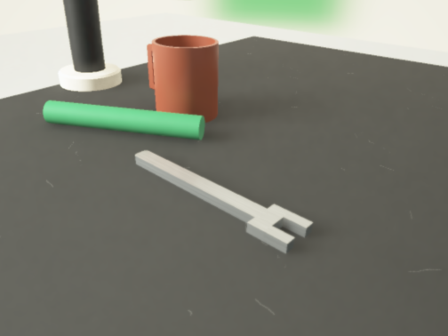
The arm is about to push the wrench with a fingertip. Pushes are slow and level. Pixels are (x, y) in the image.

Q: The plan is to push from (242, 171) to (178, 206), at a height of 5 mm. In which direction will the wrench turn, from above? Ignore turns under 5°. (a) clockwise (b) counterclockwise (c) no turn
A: b
